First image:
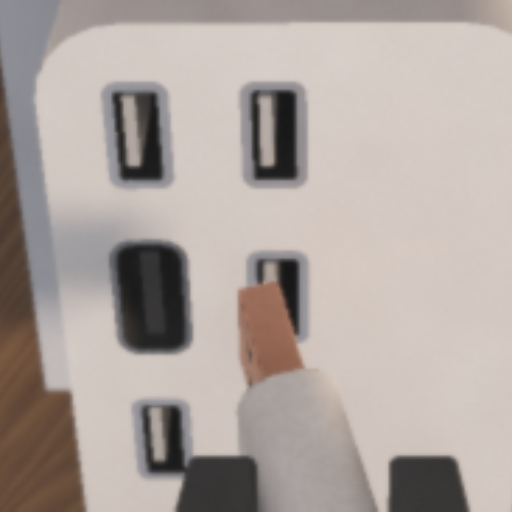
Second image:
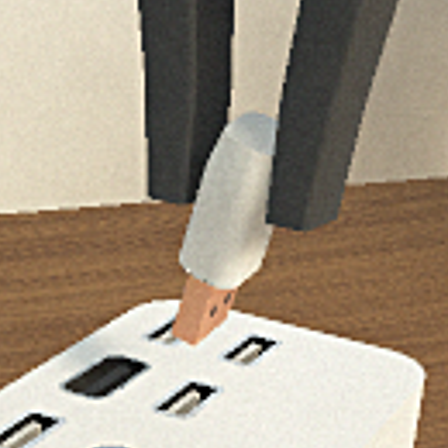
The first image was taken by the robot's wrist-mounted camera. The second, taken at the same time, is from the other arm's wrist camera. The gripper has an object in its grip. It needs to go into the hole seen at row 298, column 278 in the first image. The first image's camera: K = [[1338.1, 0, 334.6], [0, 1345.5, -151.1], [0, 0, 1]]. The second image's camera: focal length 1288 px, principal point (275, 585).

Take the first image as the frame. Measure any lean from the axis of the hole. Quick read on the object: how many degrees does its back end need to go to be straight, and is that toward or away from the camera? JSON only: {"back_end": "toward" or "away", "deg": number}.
{"back_end": "toward", "deg": 5}

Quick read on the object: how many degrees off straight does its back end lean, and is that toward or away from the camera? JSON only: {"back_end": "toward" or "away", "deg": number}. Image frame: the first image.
{"back_end": "away", "deg": 5}

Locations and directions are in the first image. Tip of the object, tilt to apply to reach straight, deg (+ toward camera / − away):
-5°

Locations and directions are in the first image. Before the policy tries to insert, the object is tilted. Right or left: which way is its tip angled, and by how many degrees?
Left, 16 degrees

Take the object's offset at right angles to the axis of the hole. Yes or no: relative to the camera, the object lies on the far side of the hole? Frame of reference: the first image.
No

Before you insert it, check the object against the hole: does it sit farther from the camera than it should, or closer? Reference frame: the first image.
Closer

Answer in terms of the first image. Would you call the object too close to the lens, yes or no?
Yes

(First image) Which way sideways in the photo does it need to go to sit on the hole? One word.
right
